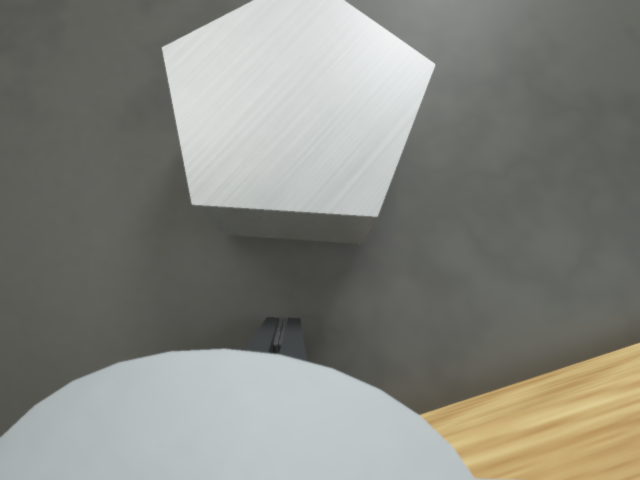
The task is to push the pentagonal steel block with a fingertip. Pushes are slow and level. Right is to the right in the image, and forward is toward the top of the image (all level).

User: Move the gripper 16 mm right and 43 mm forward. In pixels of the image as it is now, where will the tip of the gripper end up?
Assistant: [337, 194]

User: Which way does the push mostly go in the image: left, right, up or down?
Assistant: up

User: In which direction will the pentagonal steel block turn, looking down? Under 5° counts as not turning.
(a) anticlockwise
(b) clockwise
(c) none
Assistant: a
